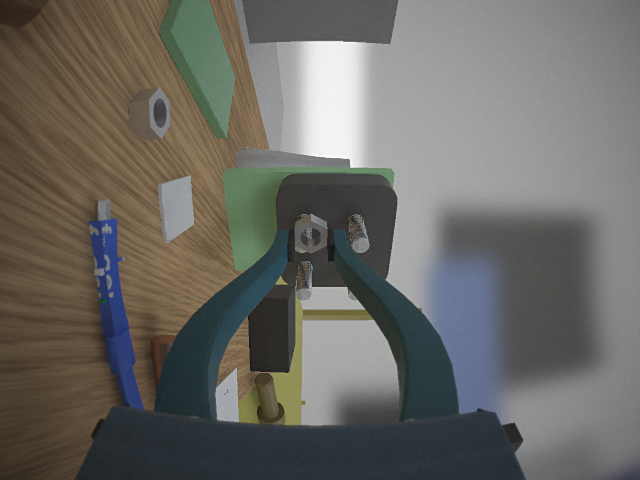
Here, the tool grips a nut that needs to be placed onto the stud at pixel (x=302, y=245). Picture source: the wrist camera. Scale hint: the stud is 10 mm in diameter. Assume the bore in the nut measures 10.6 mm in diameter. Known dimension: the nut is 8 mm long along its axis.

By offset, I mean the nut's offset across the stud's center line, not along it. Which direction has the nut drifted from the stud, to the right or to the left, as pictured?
It has drifted to the right.

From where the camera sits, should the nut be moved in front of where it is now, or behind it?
behind

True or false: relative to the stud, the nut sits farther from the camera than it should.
False

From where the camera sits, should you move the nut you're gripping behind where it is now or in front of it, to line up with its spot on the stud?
Behind
